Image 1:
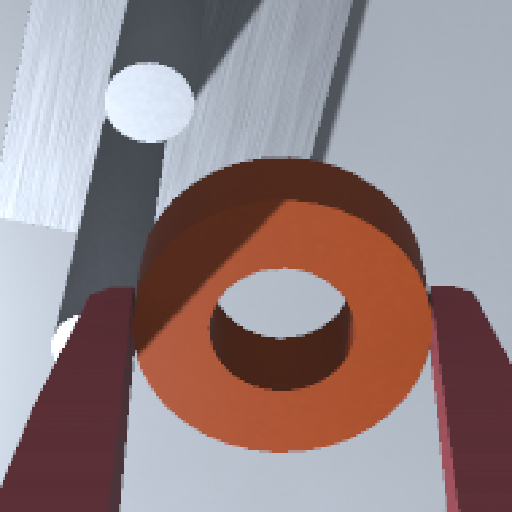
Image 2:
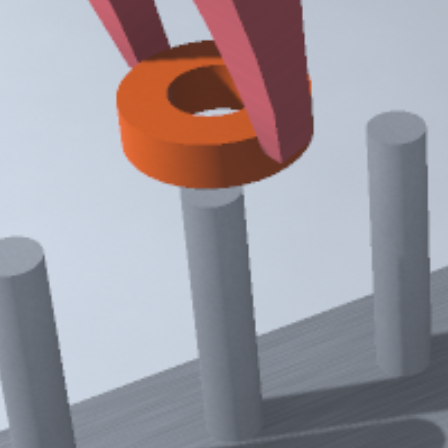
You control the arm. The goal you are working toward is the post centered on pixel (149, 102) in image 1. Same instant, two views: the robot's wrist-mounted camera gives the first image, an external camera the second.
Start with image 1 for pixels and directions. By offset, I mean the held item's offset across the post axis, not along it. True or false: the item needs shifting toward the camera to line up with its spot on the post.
True
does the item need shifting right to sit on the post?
no
